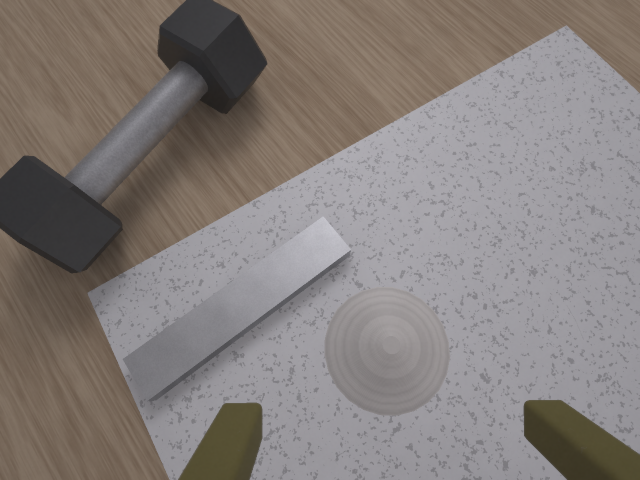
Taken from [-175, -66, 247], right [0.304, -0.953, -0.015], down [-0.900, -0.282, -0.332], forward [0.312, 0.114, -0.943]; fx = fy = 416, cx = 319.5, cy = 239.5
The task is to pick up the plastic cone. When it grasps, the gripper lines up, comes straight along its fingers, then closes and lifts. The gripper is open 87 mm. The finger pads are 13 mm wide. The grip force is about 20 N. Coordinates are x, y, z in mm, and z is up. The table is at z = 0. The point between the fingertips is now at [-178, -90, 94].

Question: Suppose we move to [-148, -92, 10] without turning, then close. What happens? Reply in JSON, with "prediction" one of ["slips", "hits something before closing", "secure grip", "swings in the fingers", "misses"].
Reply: {"prediction": "slips"}

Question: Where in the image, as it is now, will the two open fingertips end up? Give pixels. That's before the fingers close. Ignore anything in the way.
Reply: [307, 353] and [465, 351]

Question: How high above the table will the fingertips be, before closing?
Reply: 10 mm

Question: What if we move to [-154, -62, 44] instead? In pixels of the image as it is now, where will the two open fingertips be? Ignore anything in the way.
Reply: [241, 340] and [423, 338]

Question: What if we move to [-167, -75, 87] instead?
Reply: [238, 374] and [476, 372]

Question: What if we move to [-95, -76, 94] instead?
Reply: [300, 196] and [516, 193]
